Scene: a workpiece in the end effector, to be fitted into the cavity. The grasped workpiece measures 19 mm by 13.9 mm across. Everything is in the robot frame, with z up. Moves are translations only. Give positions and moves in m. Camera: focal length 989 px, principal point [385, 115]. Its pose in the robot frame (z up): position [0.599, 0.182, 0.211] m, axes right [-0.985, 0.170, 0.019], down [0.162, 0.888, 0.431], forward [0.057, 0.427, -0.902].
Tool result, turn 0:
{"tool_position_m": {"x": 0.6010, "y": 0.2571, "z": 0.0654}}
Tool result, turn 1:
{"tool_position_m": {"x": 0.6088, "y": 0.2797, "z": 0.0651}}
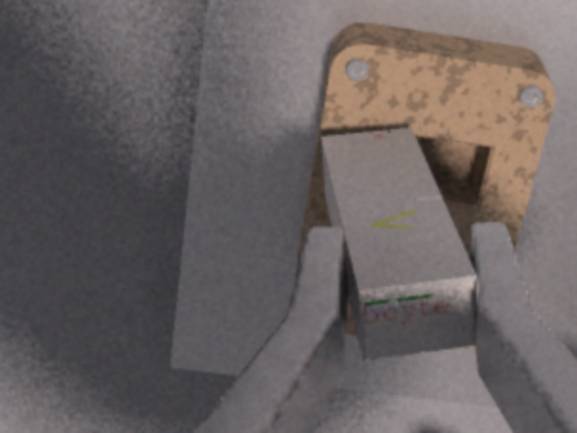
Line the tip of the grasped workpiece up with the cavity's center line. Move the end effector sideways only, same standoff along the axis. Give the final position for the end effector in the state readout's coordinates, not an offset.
{"x": 0.5942, "y": 0.2874, "z": 0.0651}
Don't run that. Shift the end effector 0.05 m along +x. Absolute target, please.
{"x": 0.6588, "y": 0.2797, "z": 0.0651}
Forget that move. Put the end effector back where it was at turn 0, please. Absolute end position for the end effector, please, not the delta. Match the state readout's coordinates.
{"x": 0.6010, "y": 0.2571, "z": 0.0654}
